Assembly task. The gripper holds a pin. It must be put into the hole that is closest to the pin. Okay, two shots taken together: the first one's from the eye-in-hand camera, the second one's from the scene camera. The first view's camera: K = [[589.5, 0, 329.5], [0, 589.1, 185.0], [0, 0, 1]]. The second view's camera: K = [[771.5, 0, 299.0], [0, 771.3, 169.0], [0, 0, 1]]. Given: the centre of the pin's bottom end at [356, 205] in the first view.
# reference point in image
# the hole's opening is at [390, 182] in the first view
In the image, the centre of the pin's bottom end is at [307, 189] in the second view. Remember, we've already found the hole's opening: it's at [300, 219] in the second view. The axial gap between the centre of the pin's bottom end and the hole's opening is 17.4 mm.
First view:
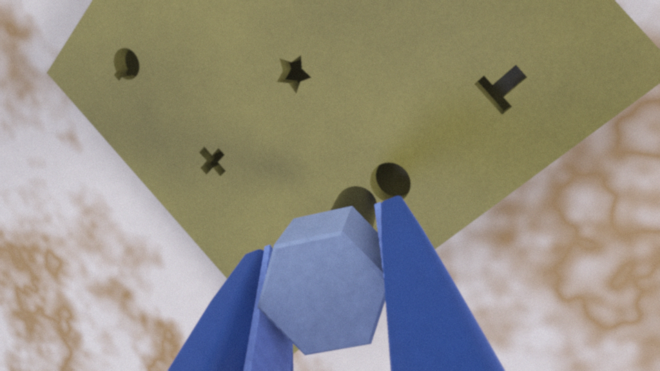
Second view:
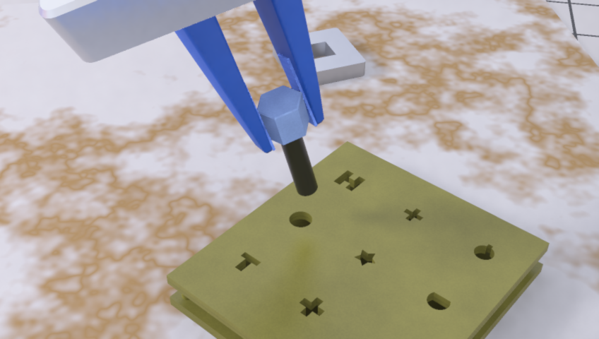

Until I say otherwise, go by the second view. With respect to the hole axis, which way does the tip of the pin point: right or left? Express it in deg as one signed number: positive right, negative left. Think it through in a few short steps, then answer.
Tip at [307, 189]
50 mm back along its center line: [280, 107]
If it were straight, that would be at [309, 95]
The difference has a component of 28.1 px left
At about 2.5 px/mm, that's 28.1 / 2.5 = 11.2 mm
Its back end leans asin(11.2 / 50) = 13° that way, so its tip points right
=> 13
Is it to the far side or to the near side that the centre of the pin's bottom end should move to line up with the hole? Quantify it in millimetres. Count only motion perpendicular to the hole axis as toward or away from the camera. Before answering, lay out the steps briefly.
The second view: tip at [307, 189], hole at [300, 219]
The first view: tip at [356, 205], hole at [390, 182]
Let g be the gap along the axis, d the offset away from the second view's camera, and s the offset to the right in the second view
s ≈ 2.9 mm
In the second view it looks 13.3 mm out along the axis: 0.73 g + 0.68 d = 13.3
In the first view it looks -1.9 mm across the axis (right is positive): 0.56 d - 0.83 s = -1.9
Solving: g = 17.4 mm, d = 0.9 mm
=> near side, 0.9 mm
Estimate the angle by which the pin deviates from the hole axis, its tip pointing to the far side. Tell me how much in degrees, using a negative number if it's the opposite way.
8
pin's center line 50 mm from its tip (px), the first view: [325, 286]
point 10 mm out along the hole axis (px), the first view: [378, 194]
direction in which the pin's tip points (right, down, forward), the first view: [0.13, -0.20, 0.97]
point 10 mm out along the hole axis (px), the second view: [300, 203]
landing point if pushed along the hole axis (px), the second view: [307, 218]
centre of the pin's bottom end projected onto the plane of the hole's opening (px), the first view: [378, 183]
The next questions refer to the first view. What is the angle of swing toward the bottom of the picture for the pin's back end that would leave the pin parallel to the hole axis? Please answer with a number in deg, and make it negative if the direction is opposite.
6
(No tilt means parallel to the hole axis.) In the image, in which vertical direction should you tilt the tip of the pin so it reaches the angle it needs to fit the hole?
Up
